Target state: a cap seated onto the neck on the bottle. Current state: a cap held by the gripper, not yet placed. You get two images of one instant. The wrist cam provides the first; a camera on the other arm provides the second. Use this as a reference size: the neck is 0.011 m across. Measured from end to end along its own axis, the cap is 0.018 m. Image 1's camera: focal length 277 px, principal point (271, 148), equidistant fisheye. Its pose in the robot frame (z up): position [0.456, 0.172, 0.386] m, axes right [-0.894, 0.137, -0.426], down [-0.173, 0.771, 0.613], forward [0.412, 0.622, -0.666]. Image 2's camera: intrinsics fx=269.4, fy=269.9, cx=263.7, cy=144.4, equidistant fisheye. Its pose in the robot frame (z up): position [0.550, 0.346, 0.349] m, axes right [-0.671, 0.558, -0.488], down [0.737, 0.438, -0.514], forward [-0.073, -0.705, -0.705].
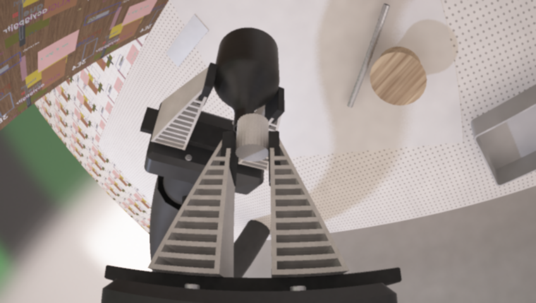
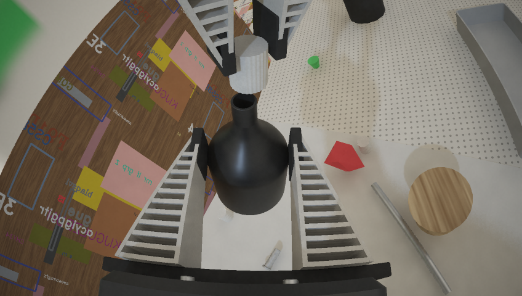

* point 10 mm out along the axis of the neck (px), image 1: (242, 144)
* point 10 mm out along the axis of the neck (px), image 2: (242, 81)
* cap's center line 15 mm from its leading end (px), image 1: (252, 147)
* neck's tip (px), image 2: (243, 100)
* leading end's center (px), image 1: (253, 123)
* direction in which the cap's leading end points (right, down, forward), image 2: [0.00, 0.59, 0.80]
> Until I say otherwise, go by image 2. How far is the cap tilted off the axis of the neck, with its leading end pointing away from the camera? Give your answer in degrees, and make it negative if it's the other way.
0
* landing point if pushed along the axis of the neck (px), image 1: (253, 120)
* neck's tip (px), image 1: (242, 129)
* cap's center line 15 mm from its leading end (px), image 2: (247, 52)
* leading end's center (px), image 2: (248, 81)
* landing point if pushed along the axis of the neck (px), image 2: (248, 84)
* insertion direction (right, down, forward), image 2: [0.00, 0.59, 0.80]
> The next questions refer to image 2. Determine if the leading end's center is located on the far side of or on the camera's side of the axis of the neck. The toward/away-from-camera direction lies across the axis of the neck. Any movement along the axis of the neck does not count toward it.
far side
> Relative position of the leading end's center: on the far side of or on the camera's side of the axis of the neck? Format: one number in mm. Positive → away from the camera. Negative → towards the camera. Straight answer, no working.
9.6
